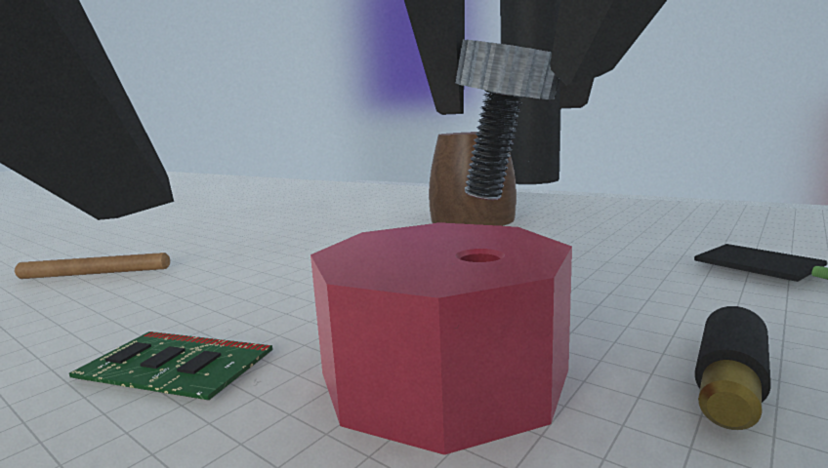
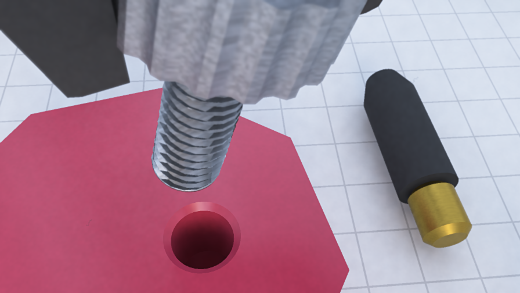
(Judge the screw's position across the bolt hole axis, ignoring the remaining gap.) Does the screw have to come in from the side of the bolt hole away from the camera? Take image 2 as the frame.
Yes
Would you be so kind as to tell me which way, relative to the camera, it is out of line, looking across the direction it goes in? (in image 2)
Away from the camera
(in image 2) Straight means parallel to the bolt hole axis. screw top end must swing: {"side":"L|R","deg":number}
{"side":"L","deg":13}
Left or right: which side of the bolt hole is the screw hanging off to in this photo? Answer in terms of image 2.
left
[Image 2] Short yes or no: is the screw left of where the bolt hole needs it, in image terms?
Yes
